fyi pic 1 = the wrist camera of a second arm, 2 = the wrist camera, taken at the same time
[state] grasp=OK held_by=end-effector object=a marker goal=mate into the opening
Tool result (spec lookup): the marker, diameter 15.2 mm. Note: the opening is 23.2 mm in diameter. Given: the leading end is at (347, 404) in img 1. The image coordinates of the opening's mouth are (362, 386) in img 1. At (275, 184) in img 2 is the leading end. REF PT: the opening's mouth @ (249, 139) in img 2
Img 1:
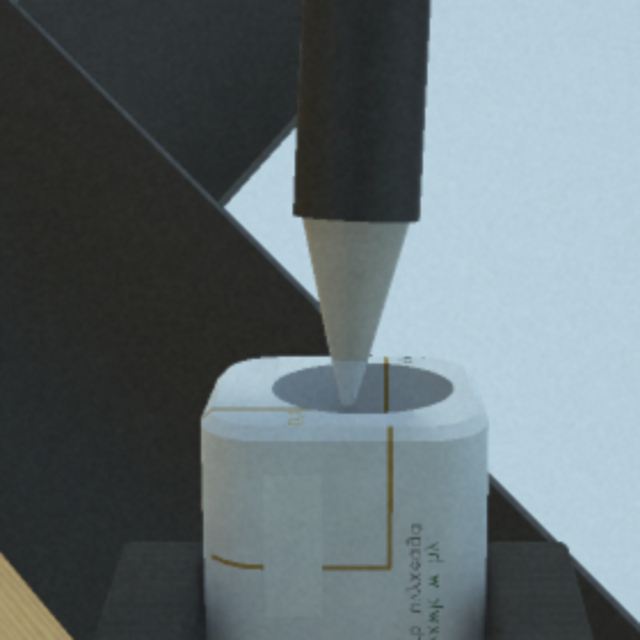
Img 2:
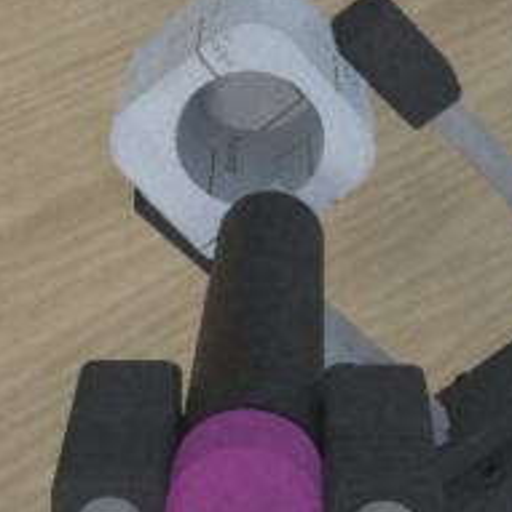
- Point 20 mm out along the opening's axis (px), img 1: (362, 231)
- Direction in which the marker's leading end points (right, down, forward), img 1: [-0.05, 1.00, 0.08]
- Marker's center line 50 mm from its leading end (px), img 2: (262, 327)
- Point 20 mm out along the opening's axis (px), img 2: (246, 198)
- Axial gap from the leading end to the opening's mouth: 0.02 cm
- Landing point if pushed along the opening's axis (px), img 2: (275, 184)
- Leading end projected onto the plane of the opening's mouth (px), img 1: (347, 406)
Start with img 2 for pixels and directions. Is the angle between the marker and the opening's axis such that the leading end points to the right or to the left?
Right
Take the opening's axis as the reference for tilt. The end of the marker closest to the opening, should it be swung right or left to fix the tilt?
It should be swung left.
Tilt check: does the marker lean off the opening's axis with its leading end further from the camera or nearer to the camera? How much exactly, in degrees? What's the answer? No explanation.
Further, 6 degrees
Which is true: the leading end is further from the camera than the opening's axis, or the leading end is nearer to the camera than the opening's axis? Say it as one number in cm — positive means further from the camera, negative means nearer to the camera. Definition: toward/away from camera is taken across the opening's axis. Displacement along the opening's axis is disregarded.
0.74
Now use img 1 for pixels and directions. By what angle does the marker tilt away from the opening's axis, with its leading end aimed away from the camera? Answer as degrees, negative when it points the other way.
-5
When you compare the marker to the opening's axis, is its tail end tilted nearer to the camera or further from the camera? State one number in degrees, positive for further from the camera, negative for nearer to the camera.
5
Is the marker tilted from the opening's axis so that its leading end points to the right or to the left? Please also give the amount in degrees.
Left, 3 degrees
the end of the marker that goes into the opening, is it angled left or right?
left
